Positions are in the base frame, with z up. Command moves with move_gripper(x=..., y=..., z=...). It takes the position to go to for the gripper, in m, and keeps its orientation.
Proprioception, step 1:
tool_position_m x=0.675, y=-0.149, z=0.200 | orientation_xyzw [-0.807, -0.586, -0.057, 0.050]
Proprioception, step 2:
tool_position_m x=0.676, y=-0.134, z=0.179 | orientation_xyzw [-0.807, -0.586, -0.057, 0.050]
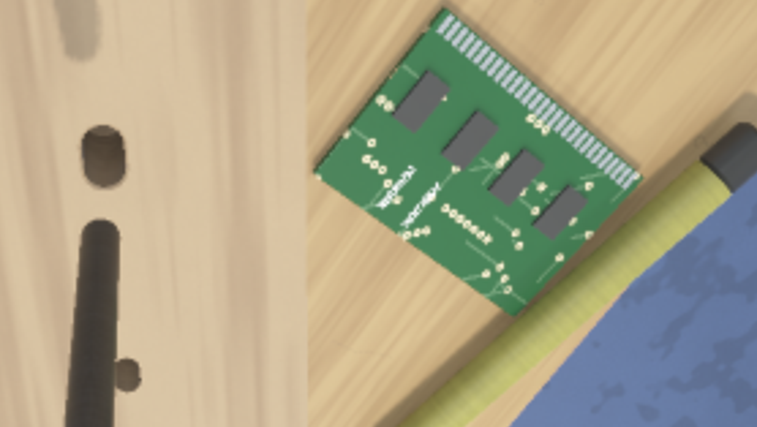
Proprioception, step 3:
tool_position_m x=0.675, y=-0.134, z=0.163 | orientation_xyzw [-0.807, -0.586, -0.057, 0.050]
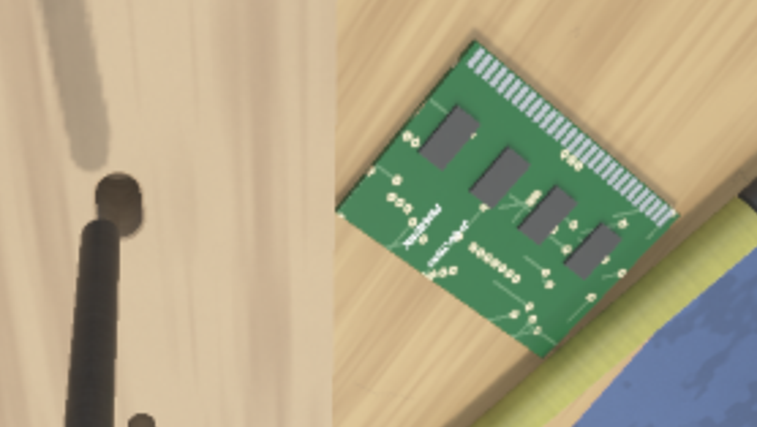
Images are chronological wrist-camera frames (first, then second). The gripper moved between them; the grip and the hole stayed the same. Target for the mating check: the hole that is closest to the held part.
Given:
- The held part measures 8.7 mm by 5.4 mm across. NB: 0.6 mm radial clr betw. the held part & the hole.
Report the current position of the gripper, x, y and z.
x=0.675, y=-0.134, z=0.163
